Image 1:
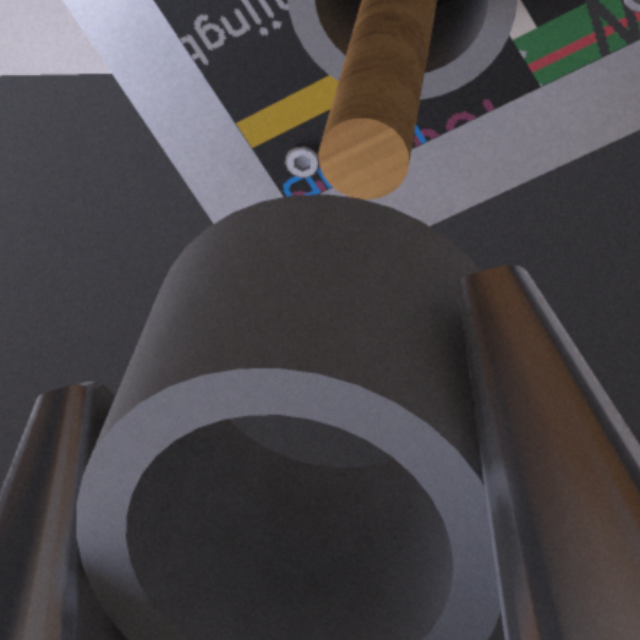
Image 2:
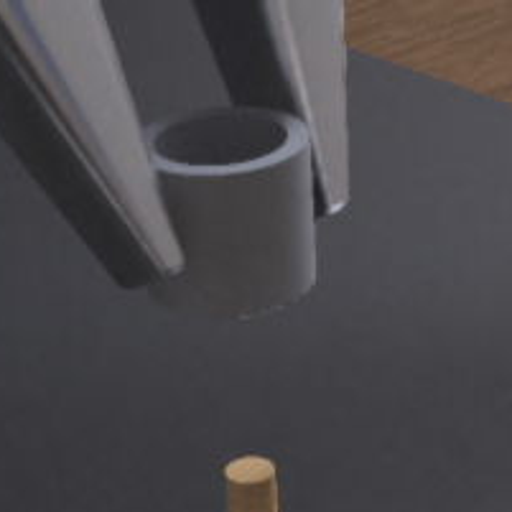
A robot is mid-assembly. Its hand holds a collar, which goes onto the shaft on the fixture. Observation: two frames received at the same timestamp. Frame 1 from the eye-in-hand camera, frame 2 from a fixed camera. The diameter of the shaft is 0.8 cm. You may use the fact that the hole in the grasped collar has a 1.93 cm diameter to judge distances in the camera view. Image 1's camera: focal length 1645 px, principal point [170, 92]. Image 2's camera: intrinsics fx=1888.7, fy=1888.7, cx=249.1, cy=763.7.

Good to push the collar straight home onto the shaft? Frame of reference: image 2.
Yes. It's lined up and straight, so slide it straight on.
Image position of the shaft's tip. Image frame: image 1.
[363, 159]
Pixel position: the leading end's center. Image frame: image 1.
[329, 353]
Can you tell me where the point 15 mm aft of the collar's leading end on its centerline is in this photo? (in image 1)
[301, 485]
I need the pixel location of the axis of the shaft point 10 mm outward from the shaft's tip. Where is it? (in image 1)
[351, 211]
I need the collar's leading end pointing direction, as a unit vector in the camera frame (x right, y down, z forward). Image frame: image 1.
[0.20, -0.40, 0.89]
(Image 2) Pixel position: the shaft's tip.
[249, 470]
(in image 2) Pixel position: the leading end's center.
[231, 280]
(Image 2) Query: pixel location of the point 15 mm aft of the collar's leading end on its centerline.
[223, 183]
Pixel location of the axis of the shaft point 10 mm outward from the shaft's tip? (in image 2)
[245, 414]
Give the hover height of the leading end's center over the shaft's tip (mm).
33.1
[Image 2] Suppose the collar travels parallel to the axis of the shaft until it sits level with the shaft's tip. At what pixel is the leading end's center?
[246, 474]
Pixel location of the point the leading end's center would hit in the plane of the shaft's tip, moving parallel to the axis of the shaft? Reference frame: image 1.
[373, 149]
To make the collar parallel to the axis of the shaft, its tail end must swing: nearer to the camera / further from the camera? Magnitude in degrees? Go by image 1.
0.0°
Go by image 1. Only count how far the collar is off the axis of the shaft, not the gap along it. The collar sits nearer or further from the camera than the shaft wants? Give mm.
Nearer, 1.2 mm.
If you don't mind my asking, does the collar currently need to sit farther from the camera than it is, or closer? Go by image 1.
farther
